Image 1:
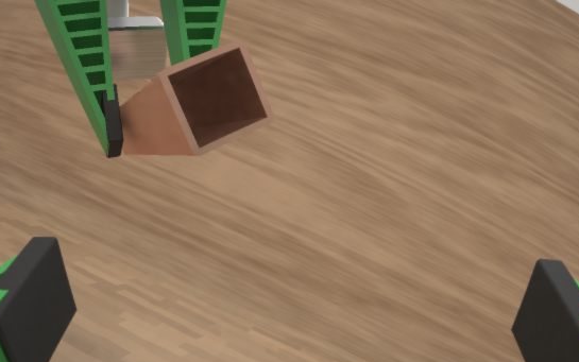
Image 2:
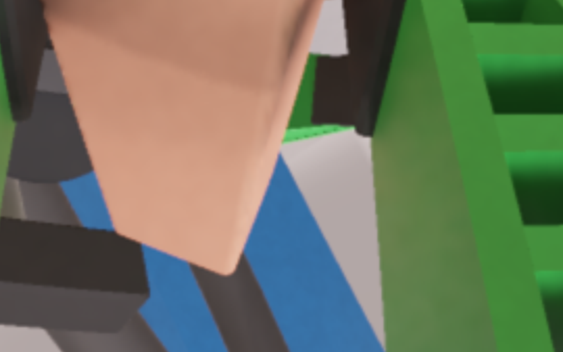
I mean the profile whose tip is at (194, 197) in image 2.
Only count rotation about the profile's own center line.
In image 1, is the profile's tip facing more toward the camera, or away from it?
Toward

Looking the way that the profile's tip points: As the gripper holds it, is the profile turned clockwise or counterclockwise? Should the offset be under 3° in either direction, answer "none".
Clockwise

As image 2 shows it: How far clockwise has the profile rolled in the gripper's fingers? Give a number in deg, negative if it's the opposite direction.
+19

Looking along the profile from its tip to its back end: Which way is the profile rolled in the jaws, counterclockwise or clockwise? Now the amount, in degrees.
Counterclockwise, 19°
